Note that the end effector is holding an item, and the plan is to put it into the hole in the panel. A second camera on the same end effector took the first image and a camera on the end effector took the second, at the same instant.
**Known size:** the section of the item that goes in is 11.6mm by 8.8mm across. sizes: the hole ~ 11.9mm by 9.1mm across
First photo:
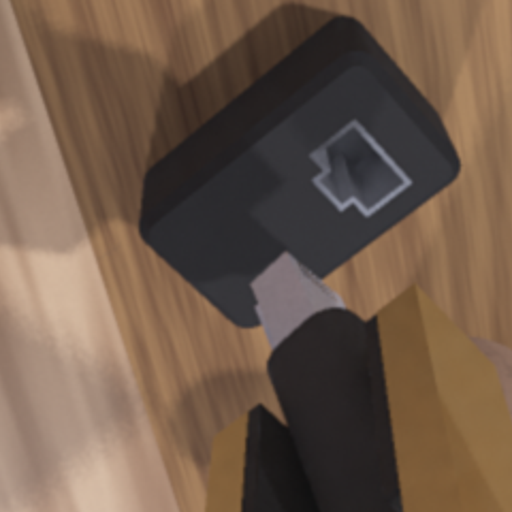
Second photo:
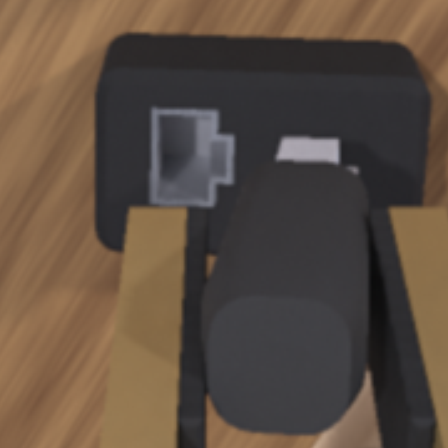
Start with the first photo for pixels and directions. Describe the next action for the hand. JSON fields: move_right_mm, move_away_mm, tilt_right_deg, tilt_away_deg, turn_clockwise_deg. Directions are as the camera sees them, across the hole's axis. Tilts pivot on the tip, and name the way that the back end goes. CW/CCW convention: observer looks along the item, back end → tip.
{"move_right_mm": 12.3, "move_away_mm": -9.5, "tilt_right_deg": -10, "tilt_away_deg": -5, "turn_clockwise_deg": 2}
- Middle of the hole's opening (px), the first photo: (361, 169)
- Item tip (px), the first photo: (295, 289)
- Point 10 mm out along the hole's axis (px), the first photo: (370, 201)
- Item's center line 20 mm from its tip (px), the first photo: (337, 380)
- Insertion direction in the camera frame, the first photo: [-0.07, -0.47, 0.88]
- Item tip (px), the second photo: (309, 185)
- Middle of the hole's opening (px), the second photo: (183, 158)
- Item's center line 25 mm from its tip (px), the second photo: (298, 250)
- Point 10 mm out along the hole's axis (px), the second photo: (181, 190)
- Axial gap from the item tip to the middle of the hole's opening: 13 mm
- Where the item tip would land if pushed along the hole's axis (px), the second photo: (303, 145)
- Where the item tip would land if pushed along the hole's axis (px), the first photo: (289, 242)
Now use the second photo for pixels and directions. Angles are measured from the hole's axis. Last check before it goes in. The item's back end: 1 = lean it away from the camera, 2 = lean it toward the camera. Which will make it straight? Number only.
1
